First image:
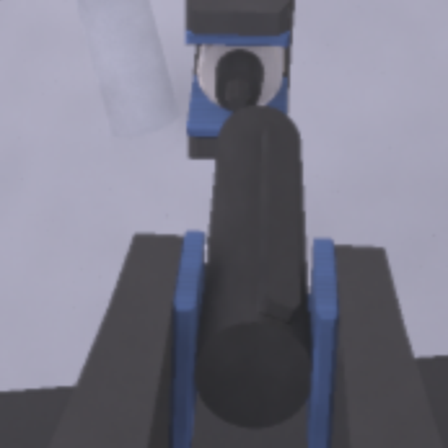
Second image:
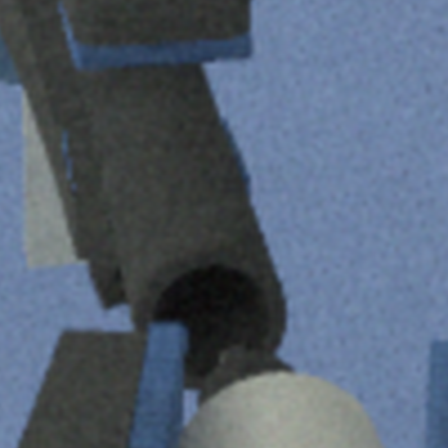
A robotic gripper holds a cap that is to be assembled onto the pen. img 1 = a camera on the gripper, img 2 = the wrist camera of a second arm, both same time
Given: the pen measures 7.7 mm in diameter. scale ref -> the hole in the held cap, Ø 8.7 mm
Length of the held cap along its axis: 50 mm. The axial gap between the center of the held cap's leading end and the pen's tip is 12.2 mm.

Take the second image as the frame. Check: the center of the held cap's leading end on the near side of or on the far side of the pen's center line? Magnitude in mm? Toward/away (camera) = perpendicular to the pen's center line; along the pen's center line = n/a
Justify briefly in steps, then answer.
The second image: leading end at x=211, y=321, pen at x=235, y=361
The first image: leading end at x=259, y=143, pen at x=236, y=104
Let g be the gap along the axis, d the offset away from the second image's camera, and s the offset to the right in the second image
s ≈ -0.7 mm
In the second image it looks 3.2 mm out along the axis: 0.51 g - 0.86 d = 3.2
In the first image it looks 3.6 mm across the axis (right is positive): 0.97 d - 0.24 s = 3.6
Solving: g = 12.2 mm, d = 3.5 mm
Answer: 3.5 mm to the far side

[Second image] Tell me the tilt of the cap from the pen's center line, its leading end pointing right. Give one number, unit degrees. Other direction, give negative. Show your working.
Leading end at x=211, y=321
50 mm back along its center line: x=139, y=69
If it were straight, that would be at x=124, y=63
The difference has a component of 12.5 px right
At about 10.65 px/mm, that's 12.5 / 10.65 = 1.2 mm
Its tail end leans asin(1.2 / 50) = 1° that way, so its leading end points left
Answer: -1

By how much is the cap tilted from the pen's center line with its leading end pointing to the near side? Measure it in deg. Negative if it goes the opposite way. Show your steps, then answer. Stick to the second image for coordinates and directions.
Leading end at x=211, y=321
50 mm back along its center line: x=139, y=69
If it were straight, that would be at x=124, y=63
The difference has a component of 10.4 px to the far side
At about 9.91 px/mm, that's 10.4 / 9.91 = 1.0 mm
Its tail end leans asin(1.0 / 50) = 1° that way, so its leading end points to the near side
Answer: 1

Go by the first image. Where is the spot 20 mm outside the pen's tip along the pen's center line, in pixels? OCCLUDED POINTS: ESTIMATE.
x=230, y=163

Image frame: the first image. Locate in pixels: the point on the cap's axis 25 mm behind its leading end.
x=257, y=239

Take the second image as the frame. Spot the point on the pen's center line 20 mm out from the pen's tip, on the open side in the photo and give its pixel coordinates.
x=189, y=227

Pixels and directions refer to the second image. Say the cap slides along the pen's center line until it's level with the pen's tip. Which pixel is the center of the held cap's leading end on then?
x=241, y=411

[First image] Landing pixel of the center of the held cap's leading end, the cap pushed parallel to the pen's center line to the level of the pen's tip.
x=261, y=108
